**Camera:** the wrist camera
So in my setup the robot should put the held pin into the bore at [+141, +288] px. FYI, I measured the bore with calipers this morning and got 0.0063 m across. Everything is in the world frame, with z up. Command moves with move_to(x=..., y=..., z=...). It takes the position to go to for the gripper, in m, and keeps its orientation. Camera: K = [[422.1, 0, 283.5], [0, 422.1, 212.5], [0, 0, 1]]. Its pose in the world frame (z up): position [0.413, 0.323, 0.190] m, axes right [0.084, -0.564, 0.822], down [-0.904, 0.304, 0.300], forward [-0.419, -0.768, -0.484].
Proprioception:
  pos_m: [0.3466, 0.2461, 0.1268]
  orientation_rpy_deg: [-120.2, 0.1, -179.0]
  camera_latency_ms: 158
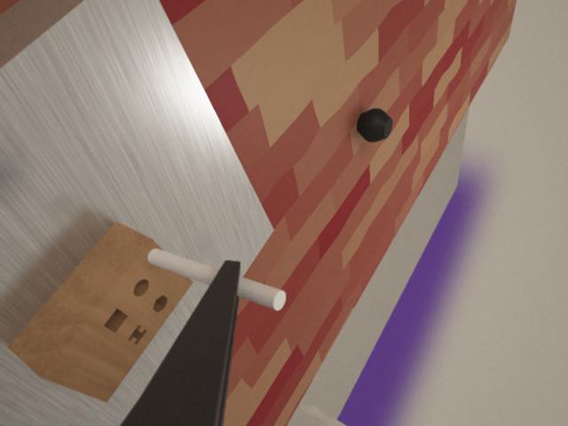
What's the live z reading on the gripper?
0.1268 m

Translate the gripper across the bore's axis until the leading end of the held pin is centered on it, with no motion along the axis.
move_to(x=0.3317, y=0.2469, z=0.1268)

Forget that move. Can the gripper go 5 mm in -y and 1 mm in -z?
move_to(x=0.3466, y=0.2411, z=0.1258)

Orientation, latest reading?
[-120.2, 0.1, -179.0]
